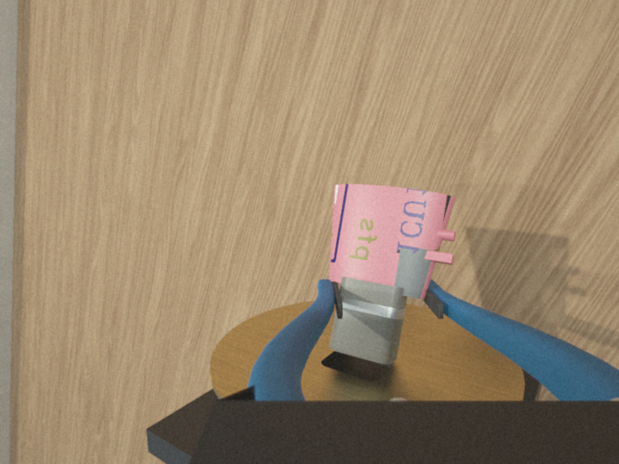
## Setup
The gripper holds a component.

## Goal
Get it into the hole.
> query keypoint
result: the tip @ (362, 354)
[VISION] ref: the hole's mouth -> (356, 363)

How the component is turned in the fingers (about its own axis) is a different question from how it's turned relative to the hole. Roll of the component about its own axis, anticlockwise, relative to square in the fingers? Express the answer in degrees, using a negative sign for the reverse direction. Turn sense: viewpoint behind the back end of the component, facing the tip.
-24
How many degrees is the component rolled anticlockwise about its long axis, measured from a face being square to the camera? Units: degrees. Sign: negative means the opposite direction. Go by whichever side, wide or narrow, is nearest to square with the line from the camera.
-14
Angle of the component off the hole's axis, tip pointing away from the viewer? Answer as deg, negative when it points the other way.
-18
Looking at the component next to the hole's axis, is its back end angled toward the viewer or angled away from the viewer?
Away
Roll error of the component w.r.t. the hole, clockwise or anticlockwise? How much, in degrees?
Anticlockwise, 10 deg
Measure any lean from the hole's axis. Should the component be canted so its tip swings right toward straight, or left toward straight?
Right
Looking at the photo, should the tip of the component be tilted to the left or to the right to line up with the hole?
To the right.
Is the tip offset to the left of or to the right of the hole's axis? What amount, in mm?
Right, 2.7 mm
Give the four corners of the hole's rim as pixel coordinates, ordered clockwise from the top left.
(316, 363), (339, 347), (395, 363), (375, 383)
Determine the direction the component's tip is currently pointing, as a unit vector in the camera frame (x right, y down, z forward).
[-0.19, 0.98, -0.10]
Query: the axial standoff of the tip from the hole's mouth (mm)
3.8 mm
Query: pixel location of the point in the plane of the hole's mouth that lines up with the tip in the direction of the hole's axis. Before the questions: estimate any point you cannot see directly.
(362, 362)
